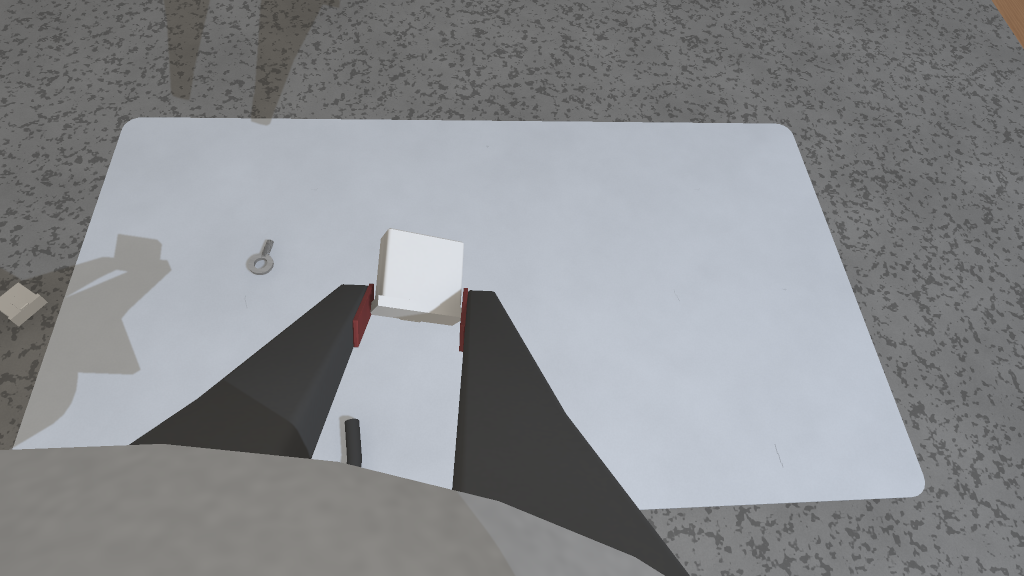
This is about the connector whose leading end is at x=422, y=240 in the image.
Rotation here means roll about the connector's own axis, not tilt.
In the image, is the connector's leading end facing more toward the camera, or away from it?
away
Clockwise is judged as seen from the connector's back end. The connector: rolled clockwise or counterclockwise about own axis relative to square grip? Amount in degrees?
21.4° clockwise
